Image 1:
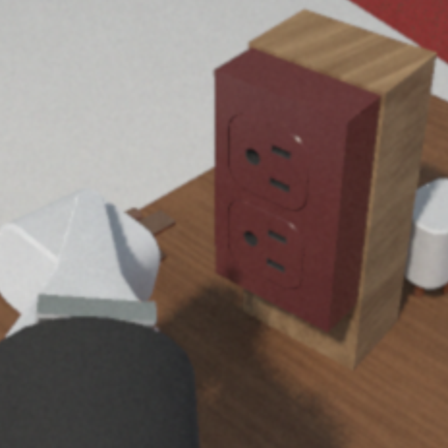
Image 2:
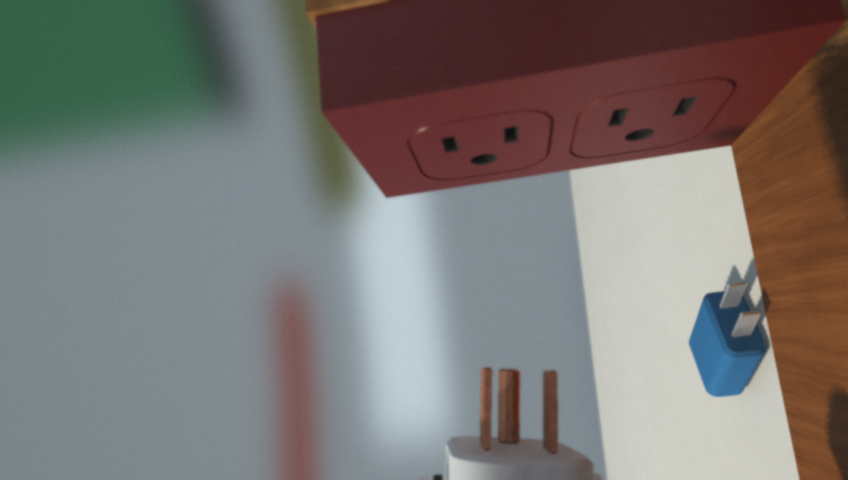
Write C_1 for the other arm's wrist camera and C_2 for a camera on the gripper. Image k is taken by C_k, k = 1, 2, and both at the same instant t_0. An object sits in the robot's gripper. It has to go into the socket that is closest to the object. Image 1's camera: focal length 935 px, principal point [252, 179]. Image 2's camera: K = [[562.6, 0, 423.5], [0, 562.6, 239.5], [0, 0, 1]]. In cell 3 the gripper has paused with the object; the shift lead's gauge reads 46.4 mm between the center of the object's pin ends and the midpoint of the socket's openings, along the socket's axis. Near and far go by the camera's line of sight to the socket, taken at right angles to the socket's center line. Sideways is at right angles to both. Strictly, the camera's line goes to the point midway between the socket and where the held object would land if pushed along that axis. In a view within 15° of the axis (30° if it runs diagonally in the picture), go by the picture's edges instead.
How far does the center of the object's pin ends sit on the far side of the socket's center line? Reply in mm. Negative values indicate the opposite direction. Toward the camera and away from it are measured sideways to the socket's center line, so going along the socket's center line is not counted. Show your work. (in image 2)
Image 2: tip at [513, 368], socket at [482, 149]
Image 1: tip at [151, 224], socket at [267, 163]
Let g be the gap along the axis, d the offset away from image 2's camera, and s the offset to the right in image 2
s ≈ 0.3 mm
In image 2 it looks 45.9 mm out along the axis: 0.92 g + 0.39 d = 45.9
In image 1 it looks -6.0 mm across the axis (down is positive): -0.77 d + 0.63 s = -6.0
Solving: g = 46.5 mm, d = 8.0 mm
Answer: +8.0

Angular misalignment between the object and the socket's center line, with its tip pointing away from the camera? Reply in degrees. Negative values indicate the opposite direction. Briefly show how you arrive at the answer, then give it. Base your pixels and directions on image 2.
If it were straight, the object would be seen about 89° from end-on
It's seen about 90° from end-on
Its rear end leans 90 - 89 = 1° further from the camera, so its tip points nearer to the camera
Answer: -1

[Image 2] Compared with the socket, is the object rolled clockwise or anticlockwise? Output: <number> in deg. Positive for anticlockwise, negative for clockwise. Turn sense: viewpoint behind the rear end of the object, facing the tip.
-10

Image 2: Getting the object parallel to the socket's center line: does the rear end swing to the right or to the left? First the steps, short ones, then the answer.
Tip at [513, 368]
20 mm back along its center line: [513, 470]
If it were straight, that would be at [528, 470]
The difference has a component of 14.8 px to the left
At about 5.02 px/mm, that's 14.8 / 5.02 = 2.9 mm
Its rear end leans asin(2.9 / 20) = 8° that way, so its tip points to the right
Answer: Right
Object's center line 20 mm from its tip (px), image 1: [102, 250]
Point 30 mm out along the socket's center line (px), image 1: [208, 207]
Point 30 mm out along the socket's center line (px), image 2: [501, 286]
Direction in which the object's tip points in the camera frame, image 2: [0.04, -0.97, 0.22]
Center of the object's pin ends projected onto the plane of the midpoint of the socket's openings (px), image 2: [485, 162]
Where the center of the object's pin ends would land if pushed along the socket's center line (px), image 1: [247, 154]

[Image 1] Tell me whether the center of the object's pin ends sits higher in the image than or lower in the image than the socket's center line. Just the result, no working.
Higher

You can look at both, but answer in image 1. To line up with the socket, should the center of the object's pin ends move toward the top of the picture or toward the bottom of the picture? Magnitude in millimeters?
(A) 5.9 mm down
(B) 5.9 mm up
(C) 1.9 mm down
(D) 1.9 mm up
A
